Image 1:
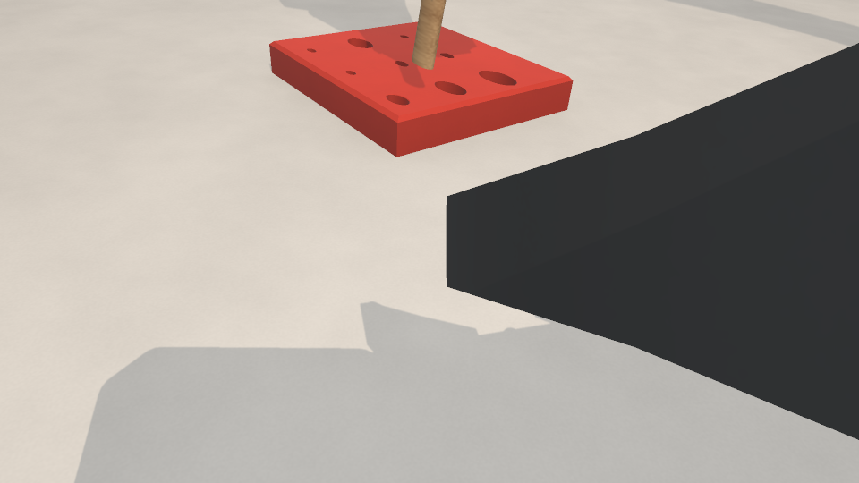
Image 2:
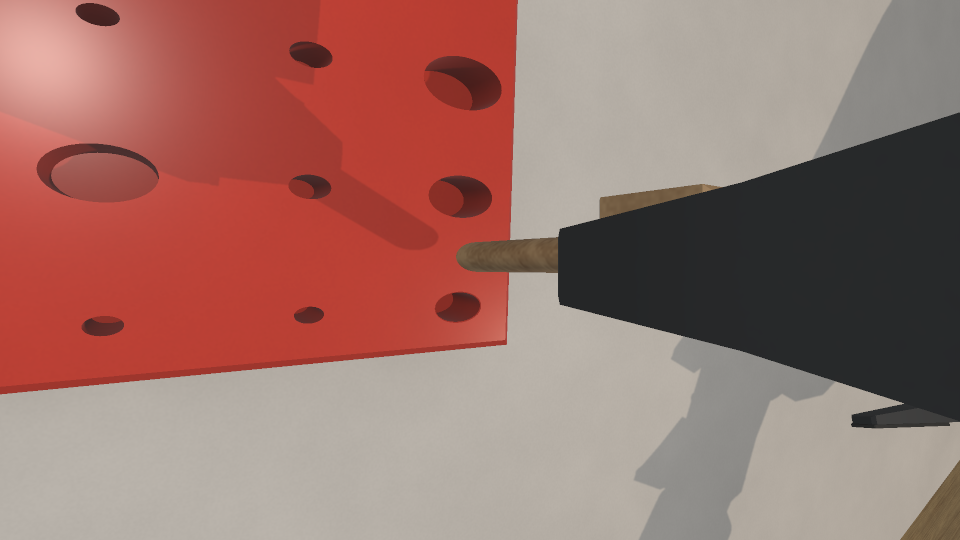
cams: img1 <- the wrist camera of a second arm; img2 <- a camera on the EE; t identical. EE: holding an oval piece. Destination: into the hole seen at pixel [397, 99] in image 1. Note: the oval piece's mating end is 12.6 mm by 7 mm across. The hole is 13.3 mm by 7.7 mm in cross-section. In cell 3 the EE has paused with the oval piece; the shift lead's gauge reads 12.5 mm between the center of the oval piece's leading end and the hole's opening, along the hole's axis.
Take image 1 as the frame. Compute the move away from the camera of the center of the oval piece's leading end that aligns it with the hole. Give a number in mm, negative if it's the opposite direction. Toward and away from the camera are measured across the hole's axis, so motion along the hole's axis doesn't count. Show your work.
Image 1: leading end at (422, 63), hole at (397, 99)
Image 2: leading end at (478, 257), hole at (458, 307)
Let g be the gap along the axis, d the offset away from image 1's camera, and s the offset to the right in image 1
s ≈ 9.9 mm
In image 1 it looks 15.0 mm out along the axis: 0.93 g + 0.36 d - 0.01 s = 15.0
In image 2 it looks 1.2 mm out along the axis: 0.5 g - 0.81 d + 0.3 s = 1.2
Solving: g = 12.4 mm, d = 9.9 mm
Answer: -9.9
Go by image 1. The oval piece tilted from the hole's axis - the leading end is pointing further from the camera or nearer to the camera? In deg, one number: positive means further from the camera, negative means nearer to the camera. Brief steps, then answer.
Leading end at (422, 63)
20 mm back along its center line: (430, 15)
If it were straight, that would be at (425, 14)
The difference has a component of 0.5 px nearer to the camera
At about 0.61 px/mm, that's 0.5 / 0.61 = 0.8 mm
Its rear end leans asin(0.8 / 20) = 2° that way, so its leading end points further from the camera
Answer: 2
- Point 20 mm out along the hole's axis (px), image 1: (398, 51)
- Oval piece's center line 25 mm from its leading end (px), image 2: (553, 255)
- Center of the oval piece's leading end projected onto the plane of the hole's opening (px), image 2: (453, 254)
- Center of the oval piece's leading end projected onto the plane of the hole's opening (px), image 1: (421, 92)
